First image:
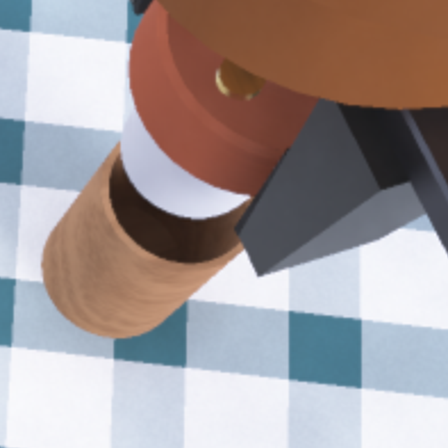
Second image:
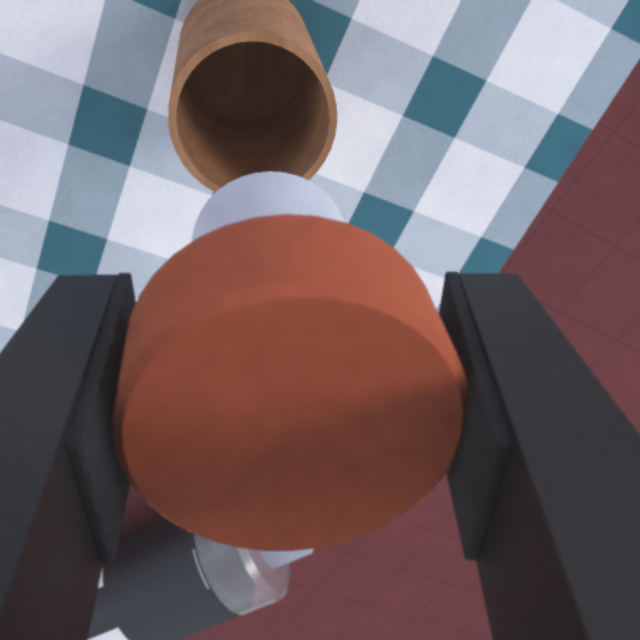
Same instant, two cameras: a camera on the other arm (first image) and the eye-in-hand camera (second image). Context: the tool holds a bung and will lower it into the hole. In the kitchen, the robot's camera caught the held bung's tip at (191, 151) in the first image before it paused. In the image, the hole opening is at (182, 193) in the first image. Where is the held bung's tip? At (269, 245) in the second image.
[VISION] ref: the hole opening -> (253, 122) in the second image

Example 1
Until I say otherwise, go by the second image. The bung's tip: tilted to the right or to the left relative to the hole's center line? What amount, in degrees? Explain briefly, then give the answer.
Tip at (269, 245)
30 mm back along its center line: (286, 375)
If it were straight, that would be at (286, 375)
The difference has a component of 0.0 px to the left
At about 9.28 px/mm, that's 0.0 / 9.28 = 0.0 mm
Its rear end leans asin(0.0 / 30) = 0° that way
Answer: 0°
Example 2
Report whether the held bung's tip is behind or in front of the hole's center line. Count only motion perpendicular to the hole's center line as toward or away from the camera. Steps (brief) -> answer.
The second image: tip at (269, 245), hole at (253, 122)
The first image: tip at (191, 151), hole at (182, 193)
Let g be the gap along the axis, d the offset away from the second image's camera, and s the offset to the right in the second image
s ≈ 0.1 mm
In the second image it looks 16.5 mm out along the axis: 0.32 g + 0.95 d = 16.5
In the first image it looks 5.7 mm out along the axis: 0.46 g - 0.81 d - 0.37 s = 5.7
Solving: g = 27.0 mm, d = 8.3 mm
Answer: Behind
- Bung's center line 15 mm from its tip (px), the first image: (225, 112)
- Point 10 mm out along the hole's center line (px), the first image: (202, 172)
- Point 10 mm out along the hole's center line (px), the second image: (256, 144)
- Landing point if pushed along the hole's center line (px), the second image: (260, 170)
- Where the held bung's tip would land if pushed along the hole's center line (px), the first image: (139, 210)
